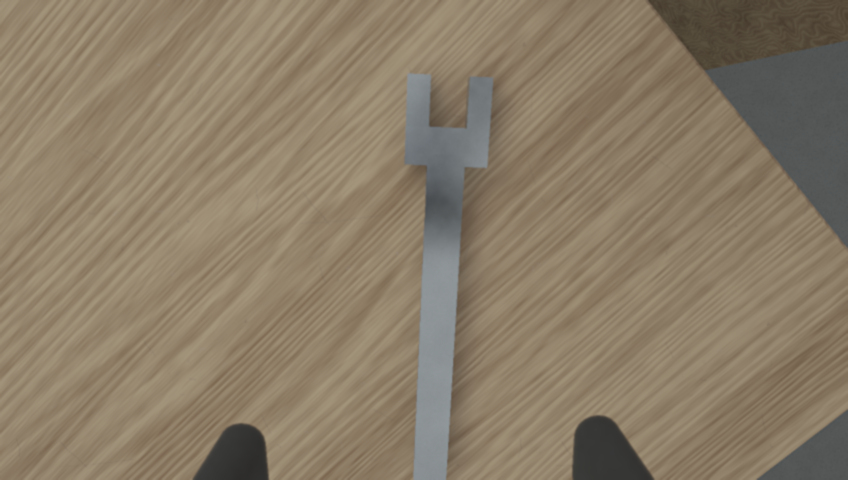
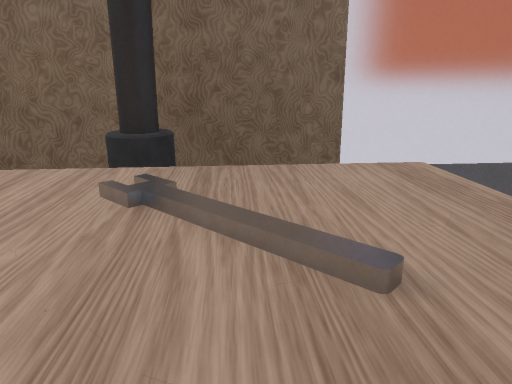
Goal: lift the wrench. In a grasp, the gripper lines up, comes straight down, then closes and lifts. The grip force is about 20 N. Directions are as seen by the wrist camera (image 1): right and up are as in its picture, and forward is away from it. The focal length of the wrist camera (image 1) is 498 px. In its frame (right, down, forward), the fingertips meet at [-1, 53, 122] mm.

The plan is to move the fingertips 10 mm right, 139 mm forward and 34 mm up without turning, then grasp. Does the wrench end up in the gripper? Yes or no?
Yes

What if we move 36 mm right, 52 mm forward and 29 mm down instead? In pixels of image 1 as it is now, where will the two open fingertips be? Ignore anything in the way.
[419, 475] and [629, 470]

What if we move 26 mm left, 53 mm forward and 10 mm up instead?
[241, 362] and [452, 358]
